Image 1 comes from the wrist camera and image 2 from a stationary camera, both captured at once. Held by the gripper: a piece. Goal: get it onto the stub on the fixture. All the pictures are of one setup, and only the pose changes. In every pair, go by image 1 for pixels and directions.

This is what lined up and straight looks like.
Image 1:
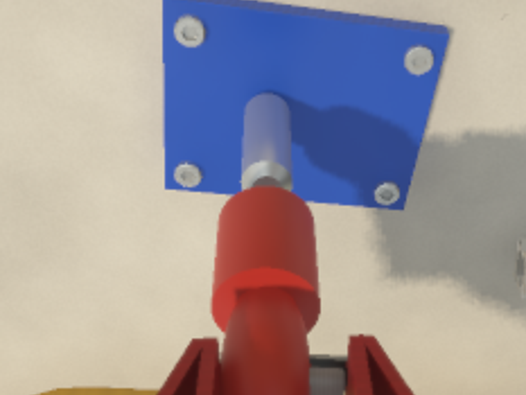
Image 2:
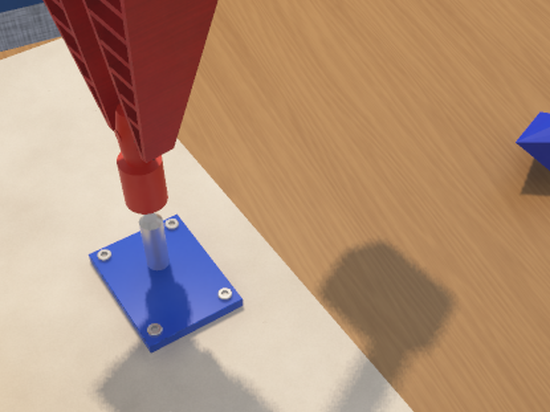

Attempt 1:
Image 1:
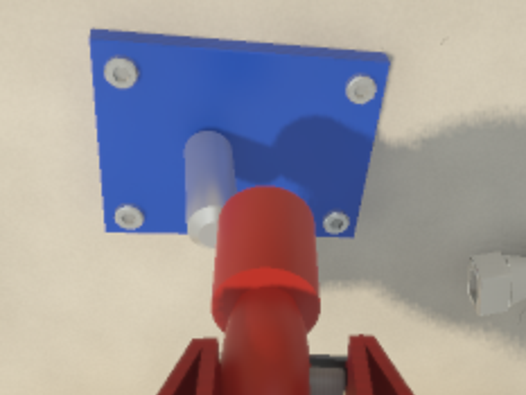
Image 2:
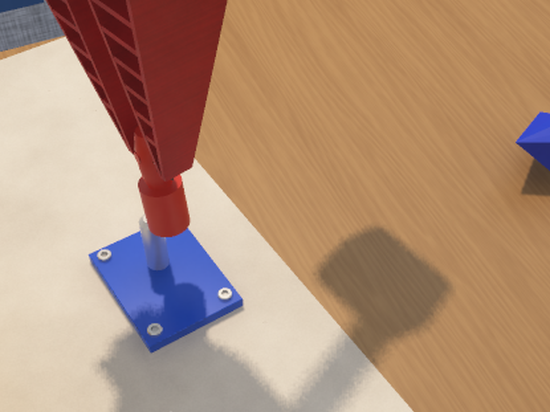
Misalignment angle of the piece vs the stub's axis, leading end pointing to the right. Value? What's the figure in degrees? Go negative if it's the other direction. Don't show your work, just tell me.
6
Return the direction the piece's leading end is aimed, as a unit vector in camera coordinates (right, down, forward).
[-0.07, -0.70, 0.71]

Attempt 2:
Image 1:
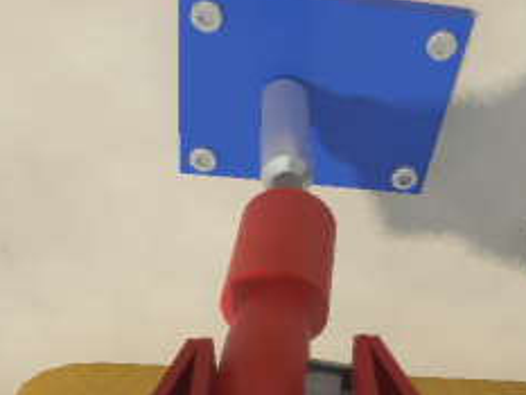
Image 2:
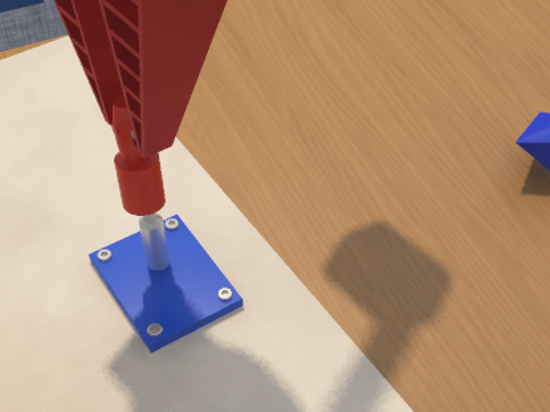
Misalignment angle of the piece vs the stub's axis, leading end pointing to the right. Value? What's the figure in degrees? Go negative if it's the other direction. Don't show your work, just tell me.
7
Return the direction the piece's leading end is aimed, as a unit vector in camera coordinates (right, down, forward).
[0.05, -0.69, 0.72]
